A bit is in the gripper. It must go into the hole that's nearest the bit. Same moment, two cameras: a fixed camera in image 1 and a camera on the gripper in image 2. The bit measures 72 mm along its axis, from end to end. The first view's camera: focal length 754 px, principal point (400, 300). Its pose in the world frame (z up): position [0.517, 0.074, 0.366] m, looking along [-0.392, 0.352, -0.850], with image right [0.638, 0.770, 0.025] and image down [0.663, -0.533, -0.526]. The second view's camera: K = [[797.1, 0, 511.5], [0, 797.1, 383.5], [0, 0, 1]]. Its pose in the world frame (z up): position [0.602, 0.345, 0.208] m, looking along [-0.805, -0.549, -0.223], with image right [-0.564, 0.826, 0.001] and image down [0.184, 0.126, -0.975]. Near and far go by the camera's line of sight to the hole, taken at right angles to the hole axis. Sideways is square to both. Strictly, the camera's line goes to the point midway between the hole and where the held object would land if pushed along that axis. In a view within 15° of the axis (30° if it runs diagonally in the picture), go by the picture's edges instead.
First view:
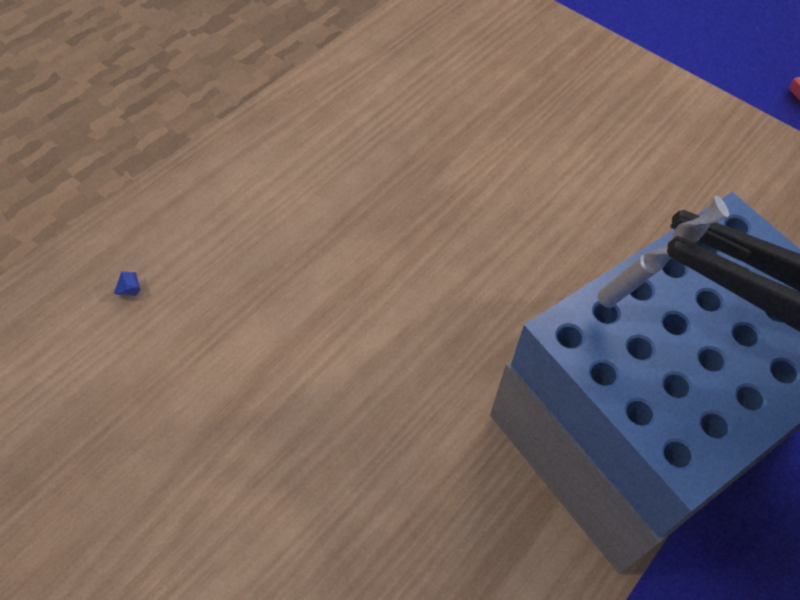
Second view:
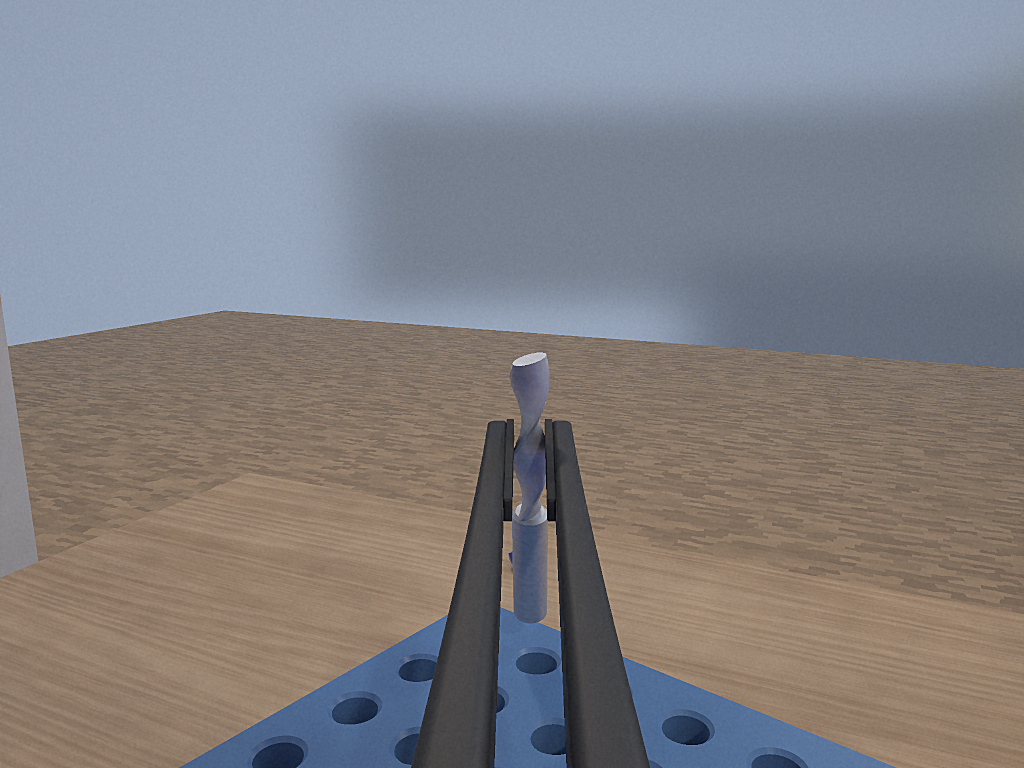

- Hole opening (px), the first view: (606, 312)
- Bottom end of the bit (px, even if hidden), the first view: (605, 299)
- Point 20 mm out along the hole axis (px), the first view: (619, 286)
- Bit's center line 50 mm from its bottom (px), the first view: (680, 238)
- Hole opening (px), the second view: (536, 660)
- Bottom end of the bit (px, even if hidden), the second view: (530, 613)
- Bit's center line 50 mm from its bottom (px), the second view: (529, 446)
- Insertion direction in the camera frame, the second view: [0.00, 0.97, 0.22]
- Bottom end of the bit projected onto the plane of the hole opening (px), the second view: (530, 653)
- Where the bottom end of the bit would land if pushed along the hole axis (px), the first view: (598, 313)

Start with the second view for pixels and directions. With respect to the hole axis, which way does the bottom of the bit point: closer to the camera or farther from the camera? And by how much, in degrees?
Farther, 17°

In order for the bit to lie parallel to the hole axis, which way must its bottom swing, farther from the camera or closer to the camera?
Closer

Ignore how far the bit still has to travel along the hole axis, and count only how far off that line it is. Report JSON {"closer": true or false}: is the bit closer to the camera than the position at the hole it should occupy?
{"closer": false}

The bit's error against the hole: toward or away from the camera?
Away

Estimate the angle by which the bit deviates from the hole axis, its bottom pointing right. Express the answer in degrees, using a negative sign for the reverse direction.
0

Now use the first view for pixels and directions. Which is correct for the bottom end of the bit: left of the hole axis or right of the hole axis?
Left
